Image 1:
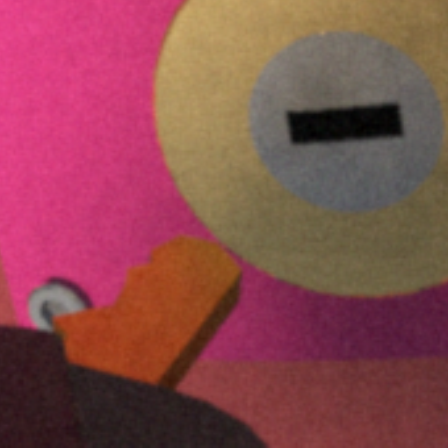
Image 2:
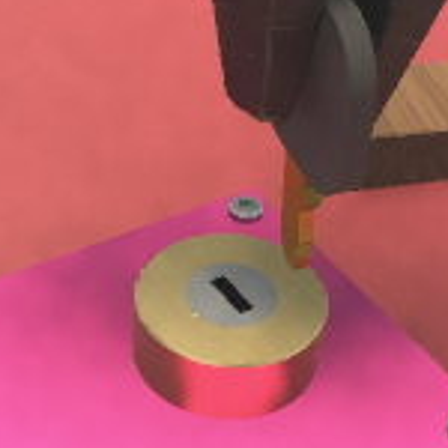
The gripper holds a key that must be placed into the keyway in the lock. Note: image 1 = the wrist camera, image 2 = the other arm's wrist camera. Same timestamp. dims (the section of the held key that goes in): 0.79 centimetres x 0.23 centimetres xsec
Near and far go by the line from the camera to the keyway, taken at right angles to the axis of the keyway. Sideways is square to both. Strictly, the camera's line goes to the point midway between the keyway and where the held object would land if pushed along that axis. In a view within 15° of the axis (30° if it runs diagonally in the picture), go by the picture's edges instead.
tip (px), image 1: (197, 253)
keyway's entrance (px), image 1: (344, 124)
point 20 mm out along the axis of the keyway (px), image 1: (261, 258)
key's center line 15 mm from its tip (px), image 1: (102, 361)
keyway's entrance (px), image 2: (231, 294)
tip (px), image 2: (297, 263)
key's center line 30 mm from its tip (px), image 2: (312, 82)
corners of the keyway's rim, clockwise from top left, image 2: (209, 281), (223, 275), (254, 308), (239, 314)
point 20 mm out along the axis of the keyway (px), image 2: (243, 187)
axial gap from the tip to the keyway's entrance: 1.05 cm
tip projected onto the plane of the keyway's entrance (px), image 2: (288, 317)
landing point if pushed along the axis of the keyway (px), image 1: (245, 188)
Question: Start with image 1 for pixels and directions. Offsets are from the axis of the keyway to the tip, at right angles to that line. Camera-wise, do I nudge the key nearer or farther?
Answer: nearer
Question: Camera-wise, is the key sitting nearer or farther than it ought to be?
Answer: farther
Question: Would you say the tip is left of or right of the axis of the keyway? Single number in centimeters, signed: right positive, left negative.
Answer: -0.33
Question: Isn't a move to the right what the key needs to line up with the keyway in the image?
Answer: Yes
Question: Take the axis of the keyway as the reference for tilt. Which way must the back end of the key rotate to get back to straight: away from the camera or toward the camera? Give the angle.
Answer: Away from the camera, 3°
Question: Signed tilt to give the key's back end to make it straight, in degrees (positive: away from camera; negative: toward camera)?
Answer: +3°
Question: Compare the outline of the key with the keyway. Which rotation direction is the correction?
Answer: Counterclockwise
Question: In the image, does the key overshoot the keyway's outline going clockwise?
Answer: Yes.
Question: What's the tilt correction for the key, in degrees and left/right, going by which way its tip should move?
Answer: 2° left
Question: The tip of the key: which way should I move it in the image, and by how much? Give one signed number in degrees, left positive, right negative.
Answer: 2°
